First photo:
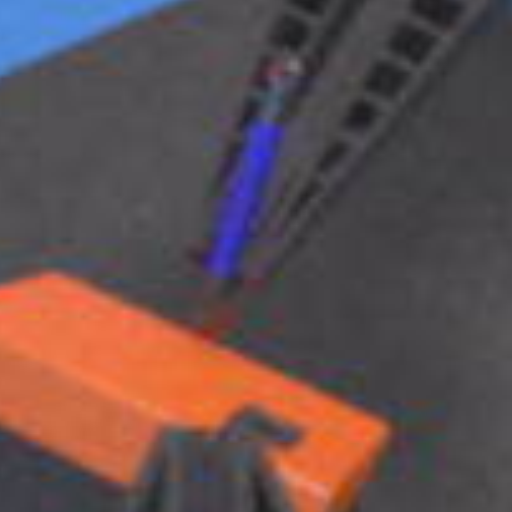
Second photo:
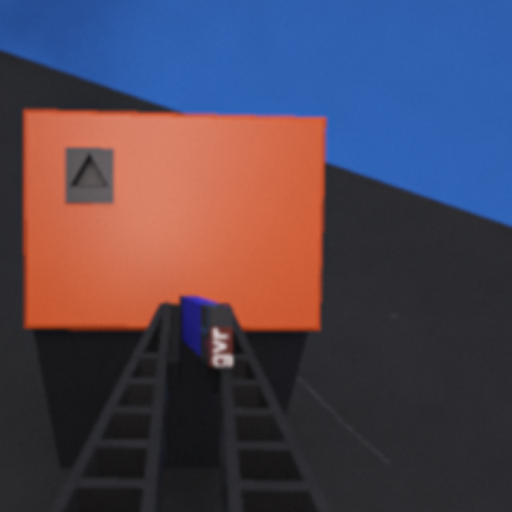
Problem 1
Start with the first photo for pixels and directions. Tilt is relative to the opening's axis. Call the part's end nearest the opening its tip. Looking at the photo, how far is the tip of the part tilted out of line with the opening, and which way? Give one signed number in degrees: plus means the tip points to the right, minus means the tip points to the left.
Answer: 4°

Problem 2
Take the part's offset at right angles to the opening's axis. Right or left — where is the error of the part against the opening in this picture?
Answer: Left

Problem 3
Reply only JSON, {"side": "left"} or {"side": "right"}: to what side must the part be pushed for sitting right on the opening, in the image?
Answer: {"side": "right"}

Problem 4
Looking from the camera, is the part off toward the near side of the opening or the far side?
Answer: Far side

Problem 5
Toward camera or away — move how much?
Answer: 38.0 mm toward the camera.
